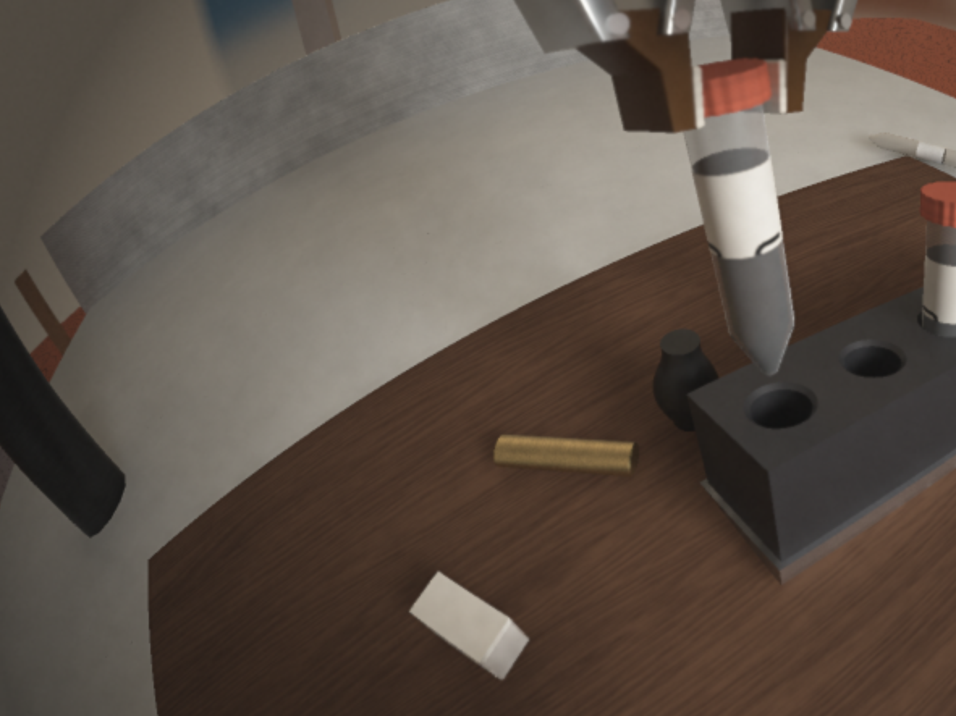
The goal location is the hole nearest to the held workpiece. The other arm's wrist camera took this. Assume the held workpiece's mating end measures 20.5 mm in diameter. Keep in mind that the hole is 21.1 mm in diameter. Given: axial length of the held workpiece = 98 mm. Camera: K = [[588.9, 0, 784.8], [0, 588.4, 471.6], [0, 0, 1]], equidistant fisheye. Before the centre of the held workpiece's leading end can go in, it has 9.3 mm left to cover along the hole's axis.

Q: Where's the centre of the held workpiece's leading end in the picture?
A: (769, 370)
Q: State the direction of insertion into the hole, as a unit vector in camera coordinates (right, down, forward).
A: [0.08, 0.70, 0.70]
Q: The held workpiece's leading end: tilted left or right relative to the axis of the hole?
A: right
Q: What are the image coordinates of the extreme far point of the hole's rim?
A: (778, 385)
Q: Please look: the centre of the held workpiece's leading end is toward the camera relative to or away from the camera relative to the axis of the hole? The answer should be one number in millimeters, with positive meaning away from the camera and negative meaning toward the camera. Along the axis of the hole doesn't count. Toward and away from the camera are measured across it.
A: 6.8
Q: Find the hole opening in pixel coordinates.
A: (780, 404)
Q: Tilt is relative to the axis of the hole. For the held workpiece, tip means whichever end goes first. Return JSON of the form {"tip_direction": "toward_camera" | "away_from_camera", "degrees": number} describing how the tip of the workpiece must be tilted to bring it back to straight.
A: {"tip_direction": "toward_camera", "degrees": 5}
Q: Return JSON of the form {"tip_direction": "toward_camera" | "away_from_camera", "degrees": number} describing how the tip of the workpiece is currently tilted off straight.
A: {"tip_direction": "away_from_camera", "degrees": 5}
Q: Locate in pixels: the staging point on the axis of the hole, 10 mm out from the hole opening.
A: (777, 379)
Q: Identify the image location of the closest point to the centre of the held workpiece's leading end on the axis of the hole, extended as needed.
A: (778, 381)
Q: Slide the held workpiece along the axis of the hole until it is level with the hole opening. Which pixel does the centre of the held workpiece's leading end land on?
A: (772, 392)
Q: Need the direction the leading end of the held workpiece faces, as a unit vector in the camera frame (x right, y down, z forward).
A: [0.12, 0.64, 0.76]
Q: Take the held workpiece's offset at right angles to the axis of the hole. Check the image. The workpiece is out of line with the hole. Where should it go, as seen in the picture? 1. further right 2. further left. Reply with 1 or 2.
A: 1
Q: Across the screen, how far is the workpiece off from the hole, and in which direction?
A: 2.2 mm to the left
